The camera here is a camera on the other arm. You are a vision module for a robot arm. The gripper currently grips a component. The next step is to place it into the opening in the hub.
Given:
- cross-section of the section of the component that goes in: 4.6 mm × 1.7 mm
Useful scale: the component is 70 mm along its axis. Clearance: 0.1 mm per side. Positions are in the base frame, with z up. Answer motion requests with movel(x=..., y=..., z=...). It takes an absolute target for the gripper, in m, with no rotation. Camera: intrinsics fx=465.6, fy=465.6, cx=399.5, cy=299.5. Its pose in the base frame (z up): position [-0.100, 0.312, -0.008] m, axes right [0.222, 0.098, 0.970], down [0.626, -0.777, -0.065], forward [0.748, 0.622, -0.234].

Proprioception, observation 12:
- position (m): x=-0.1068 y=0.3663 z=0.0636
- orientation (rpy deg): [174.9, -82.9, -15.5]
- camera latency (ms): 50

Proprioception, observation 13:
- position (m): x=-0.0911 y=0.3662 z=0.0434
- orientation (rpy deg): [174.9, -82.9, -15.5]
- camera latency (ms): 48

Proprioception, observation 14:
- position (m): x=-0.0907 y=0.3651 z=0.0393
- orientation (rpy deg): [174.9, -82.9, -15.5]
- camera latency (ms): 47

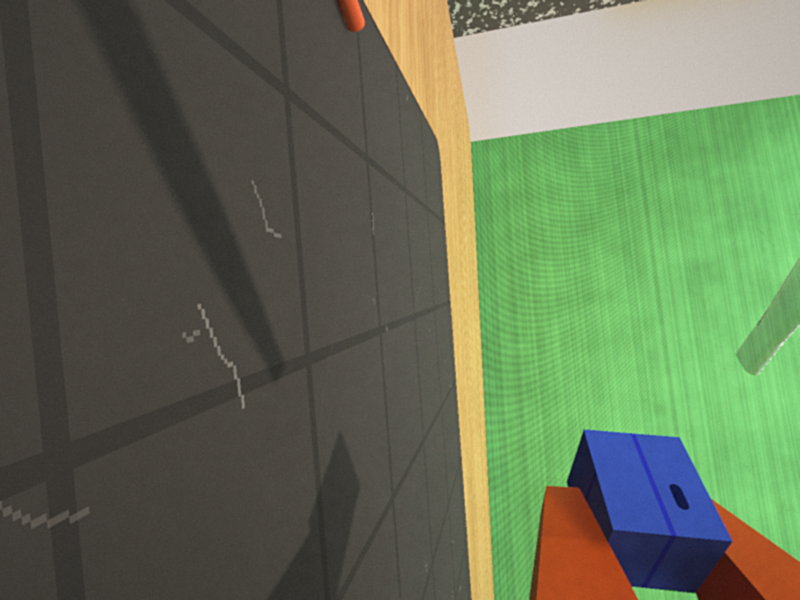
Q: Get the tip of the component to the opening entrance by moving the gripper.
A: movel(x=-0.0661, y=0.3549, z=0.0335)
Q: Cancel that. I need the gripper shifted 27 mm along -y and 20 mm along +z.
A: movel(x=-0.0907, y=0.3381, z=0.0593)
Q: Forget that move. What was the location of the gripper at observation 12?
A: x=-0.1068 y=0.3663 z=0.0636
